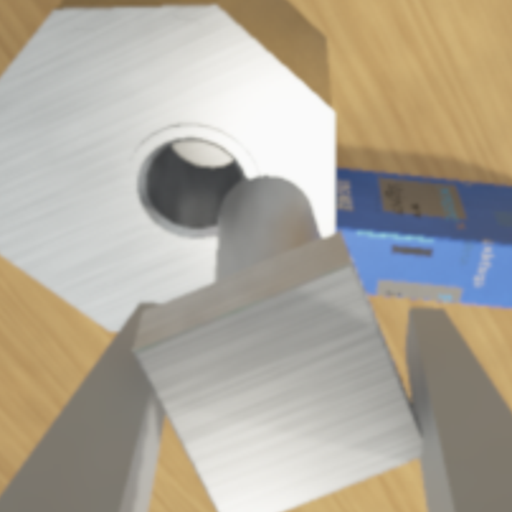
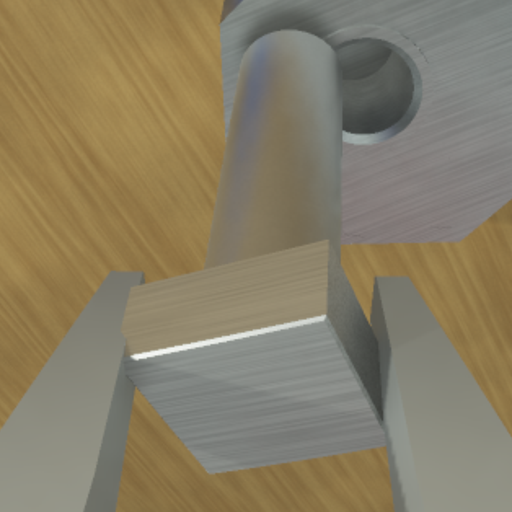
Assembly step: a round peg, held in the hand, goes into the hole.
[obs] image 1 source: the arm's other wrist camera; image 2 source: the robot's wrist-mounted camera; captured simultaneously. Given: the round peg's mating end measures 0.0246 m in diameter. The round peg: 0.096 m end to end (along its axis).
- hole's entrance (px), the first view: [193, 189]
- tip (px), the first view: [267, 221]
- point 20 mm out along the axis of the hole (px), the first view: [184, 228]
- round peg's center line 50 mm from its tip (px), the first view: [275, 293]
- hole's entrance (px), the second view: [365, 92]
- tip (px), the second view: [290, 74]
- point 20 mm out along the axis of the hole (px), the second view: [374, 125]
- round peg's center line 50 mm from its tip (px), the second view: [277, 213]
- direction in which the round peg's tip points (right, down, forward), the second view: [0.07, -0.69, 0.72]
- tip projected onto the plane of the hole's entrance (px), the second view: [290, 67]
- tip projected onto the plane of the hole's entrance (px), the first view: [268, 212]
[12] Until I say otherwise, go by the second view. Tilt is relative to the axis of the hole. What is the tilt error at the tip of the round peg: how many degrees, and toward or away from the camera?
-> 11° toward the camera
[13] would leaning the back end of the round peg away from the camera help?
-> no
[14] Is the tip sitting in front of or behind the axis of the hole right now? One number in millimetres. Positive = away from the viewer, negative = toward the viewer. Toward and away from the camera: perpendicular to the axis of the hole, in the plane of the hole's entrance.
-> -9.8
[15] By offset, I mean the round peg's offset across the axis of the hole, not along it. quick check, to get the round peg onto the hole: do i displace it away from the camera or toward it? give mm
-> away from the camera, 9.8 mm
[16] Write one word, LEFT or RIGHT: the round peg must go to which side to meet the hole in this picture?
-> RIGHT
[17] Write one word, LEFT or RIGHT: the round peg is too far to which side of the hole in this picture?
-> LEFT
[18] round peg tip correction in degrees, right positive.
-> -6
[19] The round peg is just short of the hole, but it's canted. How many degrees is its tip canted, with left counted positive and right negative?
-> -6°
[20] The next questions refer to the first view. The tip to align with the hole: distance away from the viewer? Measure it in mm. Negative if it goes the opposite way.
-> -3.1
